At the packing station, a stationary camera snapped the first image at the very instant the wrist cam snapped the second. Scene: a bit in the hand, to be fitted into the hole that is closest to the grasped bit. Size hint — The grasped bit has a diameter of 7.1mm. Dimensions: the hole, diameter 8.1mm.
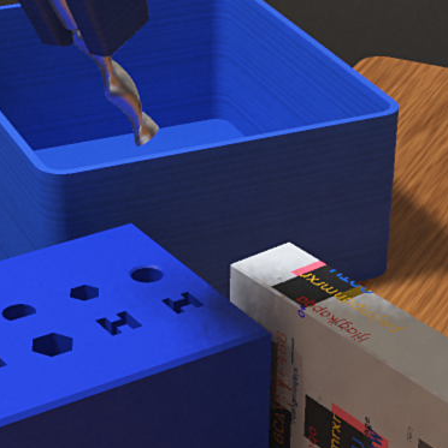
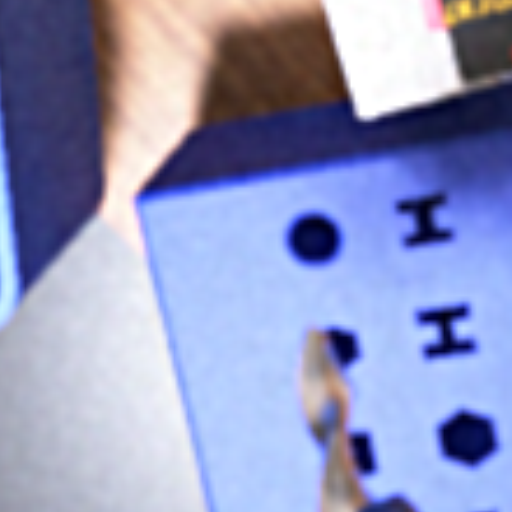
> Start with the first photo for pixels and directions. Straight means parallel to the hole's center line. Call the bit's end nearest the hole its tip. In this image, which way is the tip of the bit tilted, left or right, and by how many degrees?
Right, 21 degrees
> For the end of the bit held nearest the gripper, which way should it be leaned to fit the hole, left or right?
right
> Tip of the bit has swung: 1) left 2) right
2
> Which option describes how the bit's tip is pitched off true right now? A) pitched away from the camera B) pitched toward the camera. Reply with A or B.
A
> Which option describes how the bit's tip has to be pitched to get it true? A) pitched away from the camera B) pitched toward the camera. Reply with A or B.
B
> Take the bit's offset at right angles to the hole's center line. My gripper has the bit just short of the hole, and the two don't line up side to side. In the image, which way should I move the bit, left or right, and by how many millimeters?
Left, 1 mm
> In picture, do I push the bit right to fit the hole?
No
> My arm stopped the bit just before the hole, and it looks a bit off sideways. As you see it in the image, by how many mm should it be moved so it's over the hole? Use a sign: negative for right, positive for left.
+1 mm
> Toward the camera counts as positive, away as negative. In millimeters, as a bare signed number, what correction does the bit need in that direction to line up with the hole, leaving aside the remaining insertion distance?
-5
